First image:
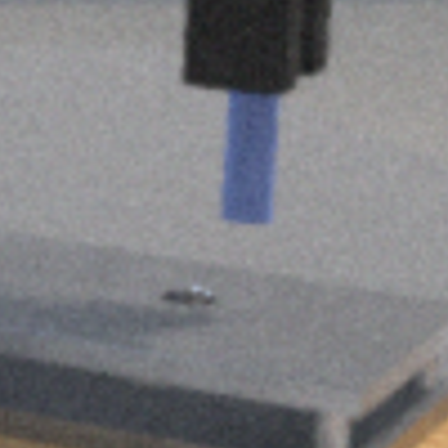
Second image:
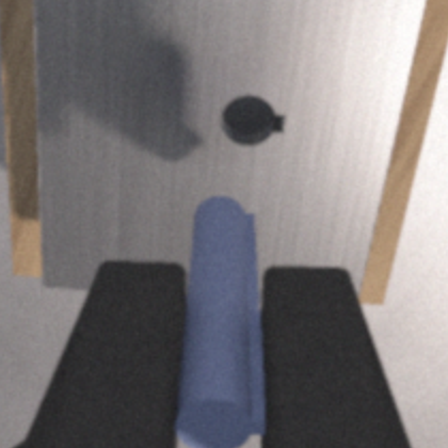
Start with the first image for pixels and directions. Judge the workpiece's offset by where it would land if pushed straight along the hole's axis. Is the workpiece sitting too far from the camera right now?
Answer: No
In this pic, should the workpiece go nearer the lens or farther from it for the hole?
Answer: Farther
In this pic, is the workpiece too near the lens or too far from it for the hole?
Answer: Too near
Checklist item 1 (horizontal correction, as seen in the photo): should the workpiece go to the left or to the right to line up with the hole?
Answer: Left
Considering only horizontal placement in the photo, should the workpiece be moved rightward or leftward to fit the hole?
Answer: It should be moved leftward.
